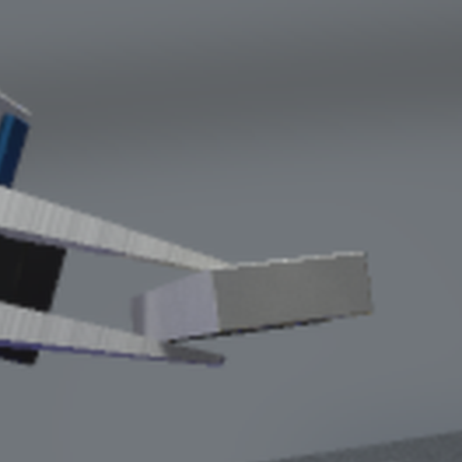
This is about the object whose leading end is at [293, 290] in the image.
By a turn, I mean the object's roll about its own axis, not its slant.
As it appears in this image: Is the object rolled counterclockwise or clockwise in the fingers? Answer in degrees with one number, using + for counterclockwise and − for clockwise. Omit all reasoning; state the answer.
23

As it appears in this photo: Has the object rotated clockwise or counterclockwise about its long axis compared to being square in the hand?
Counterclockwise

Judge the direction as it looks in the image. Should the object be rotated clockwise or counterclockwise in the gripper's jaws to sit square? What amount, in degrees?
Clockwise, 23°
